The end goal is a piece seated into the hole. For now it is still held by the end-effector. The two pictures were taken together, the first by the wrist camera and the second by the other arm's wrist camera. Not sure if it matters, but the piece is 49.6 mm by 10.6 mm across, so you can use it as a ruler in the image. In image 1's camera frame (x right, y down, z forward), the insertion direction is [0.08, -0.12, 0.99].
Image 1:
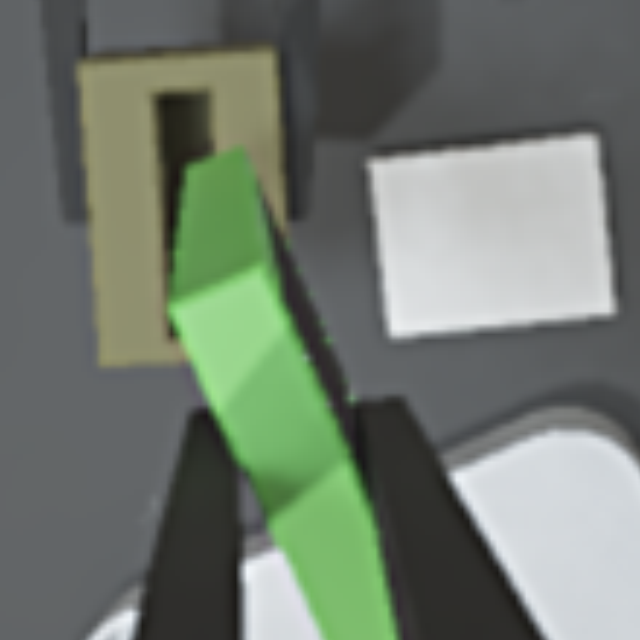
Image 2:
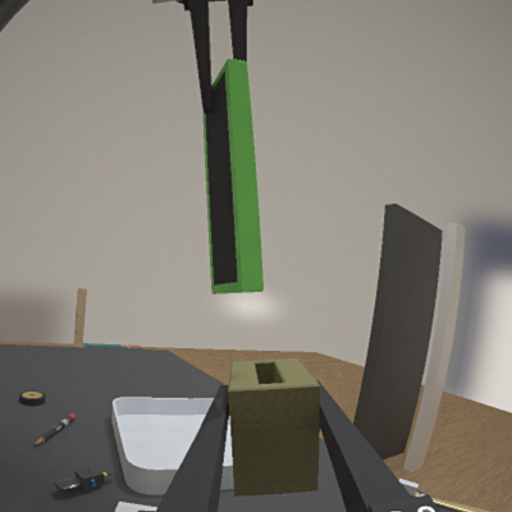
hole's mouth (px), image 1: [190, 215]
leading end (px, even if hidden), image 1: [271, 282]
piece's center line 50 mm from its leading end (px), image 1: [283, 344]
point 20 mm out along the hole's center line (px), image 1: [188, 230]
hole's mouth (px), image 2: [267, 370]
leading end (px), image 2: [234, 293]
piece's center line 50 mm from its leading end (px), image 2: [229, 199]
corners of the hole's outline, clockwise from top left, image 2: [254, 361], [273, 360], [284, 382], [258, 383]
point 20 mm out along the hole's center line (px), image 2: [265, 332]
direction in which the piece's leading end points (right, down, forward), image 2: [0.06, 0.99, 0.12]
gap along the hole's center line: 40.4 mm
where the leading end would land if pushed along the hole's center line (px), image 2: [238, 369]
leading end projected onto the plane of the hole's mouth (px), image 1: [264, 245]
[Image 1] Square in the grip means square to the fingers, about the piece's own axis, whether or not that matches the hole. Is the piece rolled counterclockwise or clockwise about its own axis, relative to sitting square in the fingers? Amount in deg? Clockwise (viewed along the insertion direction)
counterclockwise, 21 degrees
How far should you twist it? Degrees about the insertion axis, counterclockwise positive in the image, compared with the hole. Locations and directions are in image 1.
-21
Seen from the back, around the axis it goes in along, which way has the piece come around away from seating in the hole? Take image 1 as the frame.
Counterclockwise
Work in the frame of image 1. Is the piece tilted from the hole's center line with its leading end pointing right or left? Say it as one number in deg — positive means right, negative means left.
0
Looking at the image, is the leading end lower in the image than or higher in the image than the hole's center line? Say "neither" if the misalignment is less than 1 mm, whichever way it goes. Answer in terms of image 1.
lower
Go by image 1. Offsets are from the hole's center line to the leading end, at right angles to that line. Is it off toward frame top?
No
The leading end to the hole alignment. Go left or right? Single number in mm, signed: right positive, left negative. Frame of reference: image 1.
-15.1
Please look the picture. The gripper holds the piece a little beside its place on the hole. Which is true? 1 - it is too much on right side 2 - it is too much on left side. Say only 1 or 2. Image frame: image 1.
1
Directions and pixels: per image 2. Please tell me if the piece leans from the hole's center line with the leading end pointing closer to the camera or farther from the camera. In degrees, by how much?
0 degrees
